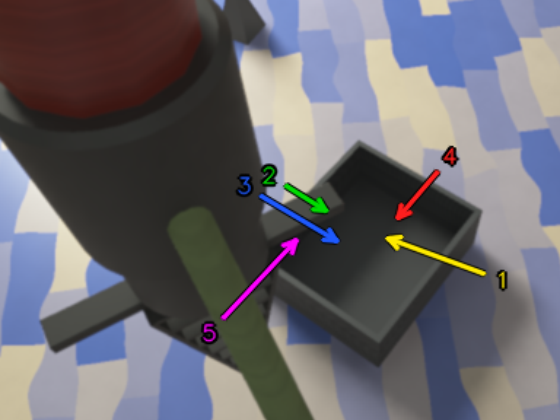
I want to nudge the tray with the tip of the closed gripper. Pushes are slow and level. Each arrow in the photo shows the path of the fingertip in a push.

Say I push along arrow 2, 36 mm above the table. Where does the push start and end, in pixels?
From [286, 186] to [325, 210]

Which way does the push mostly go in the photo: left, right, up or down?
right

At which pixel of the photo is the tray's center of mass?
[368, 252]

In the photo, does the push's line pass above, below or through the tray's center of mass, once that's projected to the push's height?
Through it

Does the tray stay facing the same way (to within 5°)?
Yes
